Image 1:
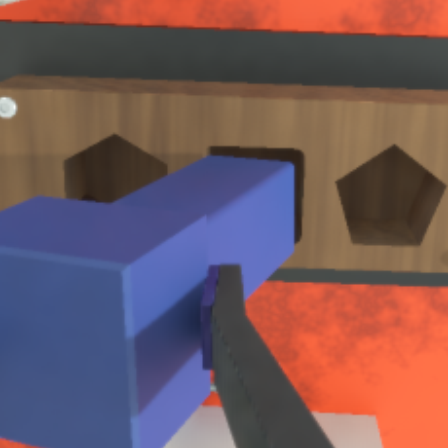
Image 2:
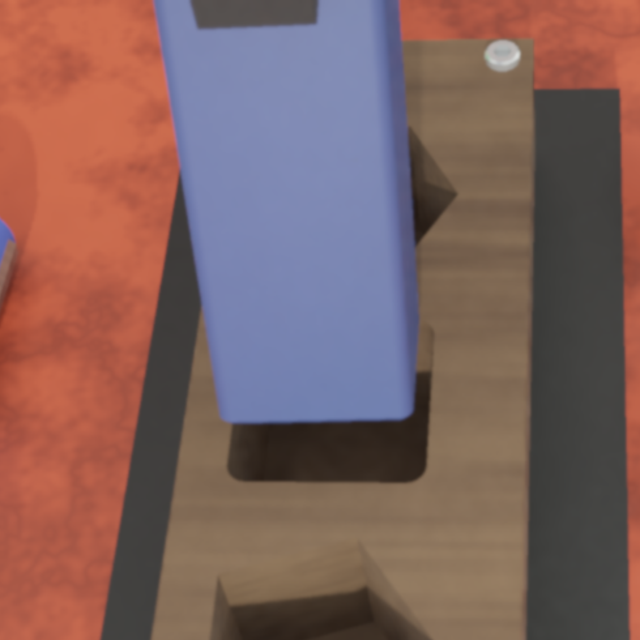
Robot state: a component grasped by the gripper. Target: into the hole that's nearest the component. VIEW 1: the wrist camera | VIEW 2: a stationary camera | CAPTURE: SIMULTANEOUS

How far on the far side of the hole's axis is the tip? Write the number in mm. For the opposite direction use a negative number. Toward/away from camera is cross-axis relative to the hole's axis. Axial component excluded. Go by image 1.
1

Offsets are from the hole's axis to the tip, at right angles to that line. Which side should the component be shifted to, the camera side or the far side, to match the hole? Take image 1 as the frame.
The camera side, 1 mm.

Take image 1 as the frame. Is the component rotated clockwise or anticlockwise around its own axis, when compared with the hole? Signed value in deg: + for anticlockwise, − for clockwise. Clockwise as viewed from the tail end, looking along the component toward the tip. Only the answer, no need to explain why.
2

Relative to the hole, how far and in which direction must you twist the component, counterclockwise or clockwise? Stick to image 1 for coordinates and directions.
Twist it 2° clockwise.

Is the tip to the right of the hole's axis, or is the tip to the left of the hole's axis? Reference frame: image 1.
Left

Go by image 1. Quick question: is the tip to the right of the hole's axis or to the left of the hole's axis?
Left

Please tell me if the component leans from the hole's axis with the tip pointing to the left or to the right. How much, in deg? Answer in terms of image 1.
Right, 20°

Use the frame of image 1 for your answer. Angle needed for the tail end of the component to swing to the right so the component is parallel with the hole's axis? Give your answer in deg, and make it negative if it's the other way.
20
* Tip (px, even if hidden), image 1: (250, 204)
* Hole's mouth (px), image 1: (253, 196)
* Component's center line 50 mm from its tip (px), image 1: (173, 258)
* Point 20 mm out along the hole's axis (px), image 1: (251, 215)
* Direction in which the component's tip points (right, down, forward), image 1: [0.35, -0.28, 0.90]
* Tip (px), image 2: (323, 371)
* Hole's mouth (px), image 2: (332, 398)
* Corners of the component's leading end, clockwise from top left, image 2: (249, 327), (412, 323), (405, 419), (228, 423)
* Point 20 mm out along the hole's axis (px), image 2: (317, 320)
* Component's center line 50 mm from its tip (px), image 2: (290, 62)
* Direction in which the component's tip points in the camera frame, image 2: [0.05, 0.78, 0.62]
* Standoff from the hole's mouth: 6 mm
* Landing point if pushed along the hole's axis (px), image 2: (328, 394)
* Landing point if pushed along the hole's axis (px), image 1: (250, 198)

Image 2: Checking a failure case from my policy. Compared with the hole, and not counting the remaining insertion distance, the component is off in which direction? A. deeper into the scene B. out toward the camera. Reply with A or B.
A

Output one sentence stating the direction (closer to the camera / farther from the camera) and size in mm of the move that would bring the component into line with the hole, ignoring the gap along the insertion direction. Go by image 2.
Move it 1 mm closer to the camera.

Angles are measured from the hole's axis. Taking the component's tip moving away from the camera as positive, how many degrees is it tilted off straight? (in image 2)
-20°
